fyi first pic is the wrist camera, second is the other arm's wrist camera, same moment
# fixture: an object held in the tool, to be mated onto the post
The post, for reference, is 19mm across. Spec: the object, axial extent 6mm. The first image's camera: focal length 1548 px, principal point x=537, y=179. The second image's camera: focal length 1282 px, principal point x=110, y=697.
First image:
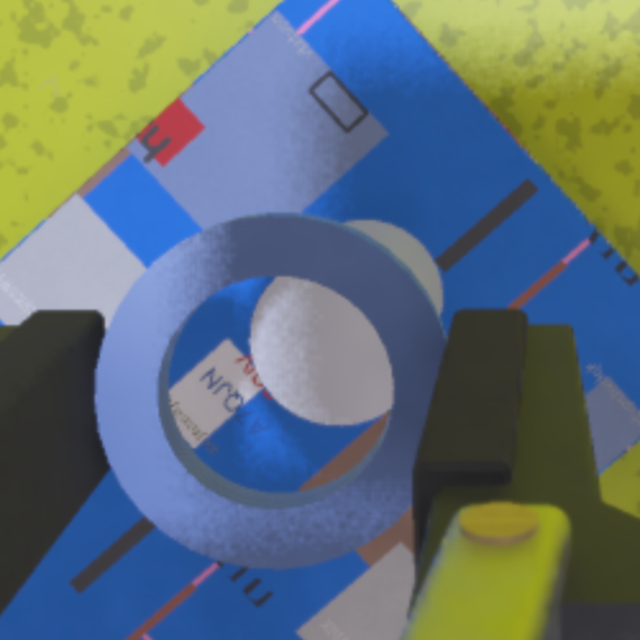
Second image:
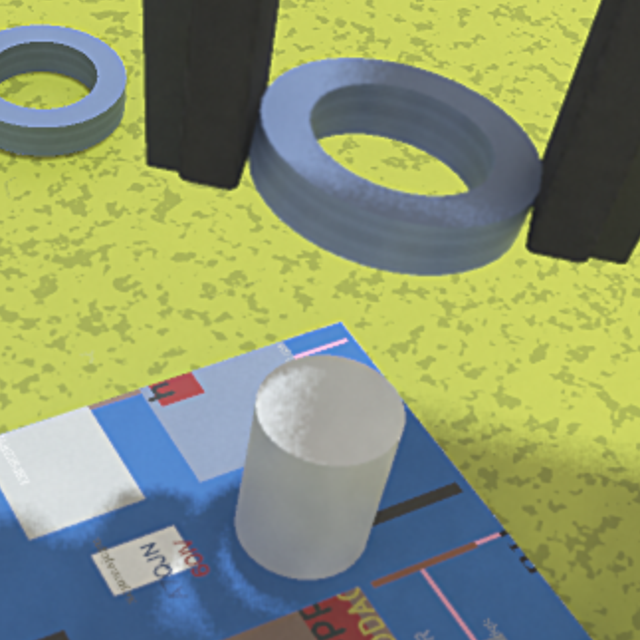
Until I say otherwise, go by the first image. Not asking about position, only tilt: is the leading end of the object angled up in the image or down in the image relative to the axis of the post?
down

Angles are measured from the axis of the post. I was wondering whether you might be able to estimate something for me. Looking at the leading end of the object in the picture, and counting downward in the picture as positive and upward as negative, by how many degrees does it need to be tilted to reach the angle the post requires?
-6°

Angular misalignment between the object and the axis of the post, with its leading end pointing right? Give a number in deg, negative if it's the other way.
-5

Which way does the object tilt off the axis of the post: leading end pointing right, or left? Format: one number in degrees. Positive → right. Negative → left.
-5

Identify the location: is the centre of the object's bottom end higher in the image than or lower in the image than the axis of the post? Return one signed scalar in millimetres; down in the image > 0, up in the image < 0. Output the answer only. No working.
-3.6

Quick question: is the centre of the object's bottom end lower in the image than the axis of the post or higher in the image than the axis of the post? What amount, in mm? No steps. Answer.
higher, 3.6 mm
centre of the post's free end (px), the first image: x=336, y=340
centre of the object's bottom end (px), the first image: x=282, y=381
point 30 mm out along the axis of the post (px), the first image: x=285, y=420
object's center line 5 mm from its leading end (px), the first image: x=276, y=391
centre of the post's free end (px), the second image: x=330, y=408
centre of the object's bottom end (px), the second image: x=384, y=187
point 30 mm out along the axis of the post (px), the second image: x=380, y=209
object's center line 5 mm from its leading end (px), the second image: x=399, y=145
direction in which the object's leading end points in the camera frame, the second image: [-0.15, 0.57, 0.81]
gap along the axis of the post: 30.1 mm
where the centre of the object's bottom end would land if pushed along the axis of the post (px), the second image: x=334, y=388
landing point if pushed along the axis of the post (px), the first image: x=334, y=308
